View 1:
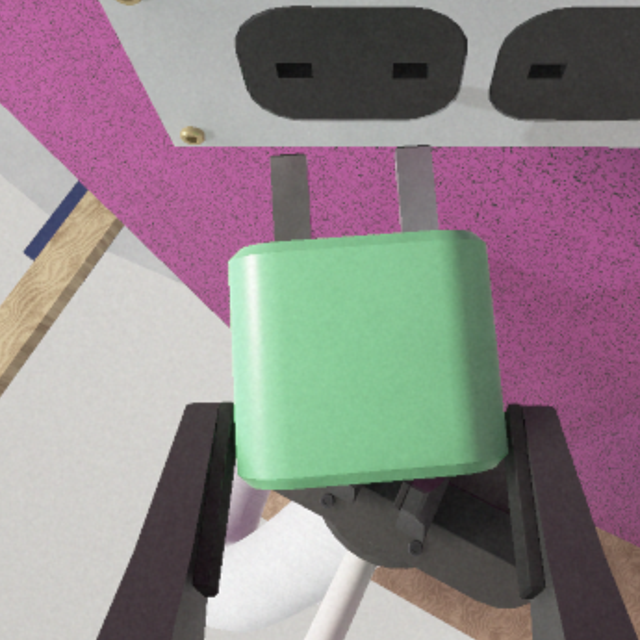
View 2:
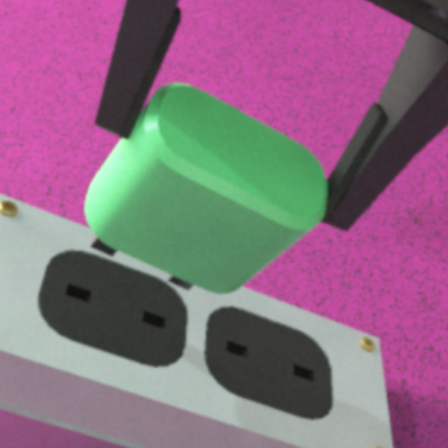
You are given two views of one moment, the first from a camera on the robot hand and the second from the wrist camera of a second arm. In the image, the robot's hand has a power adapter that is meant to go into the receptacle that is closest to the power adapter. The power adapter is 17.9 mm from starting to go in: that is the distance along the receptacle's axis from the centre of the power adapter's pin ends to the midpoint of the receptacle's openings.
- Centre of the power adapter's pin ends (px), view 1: x=350, y=152
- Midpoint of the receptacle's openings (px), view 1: x=352, y=71
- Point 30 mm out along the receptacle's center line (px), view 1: x=349, y=213
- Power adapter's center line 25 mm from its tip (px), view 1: x=361, y=292
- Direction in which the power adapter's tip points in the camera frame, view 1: [-0.08, -0.98, 0.17]
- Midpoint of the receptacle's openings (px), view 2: x=116, y=306
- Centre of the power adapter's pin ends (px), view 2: x=141, y=263
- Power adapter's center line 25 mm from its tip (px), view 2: x=183, y=218
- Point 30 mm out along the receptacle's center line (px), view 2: x=159, y=232
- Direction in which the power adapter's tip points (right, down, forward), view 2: [-0.49, 0.39, 0.78]
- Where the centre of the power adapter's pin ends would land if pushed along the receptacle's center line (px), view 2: x=116, y=306
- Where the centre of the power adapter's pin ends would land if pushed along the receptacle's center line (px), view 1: x=352, y=71
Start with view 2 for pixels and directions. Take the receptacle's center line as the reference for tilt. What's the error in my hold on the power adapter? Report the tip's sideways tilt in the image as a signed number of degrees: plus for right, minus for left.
-8°
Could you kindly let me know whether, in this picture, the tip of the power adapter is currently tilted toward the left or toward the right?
The tip is tilted toward the left.
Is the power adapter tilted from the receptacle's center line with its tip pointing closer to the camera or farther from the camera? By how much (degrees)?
14 degrees farther
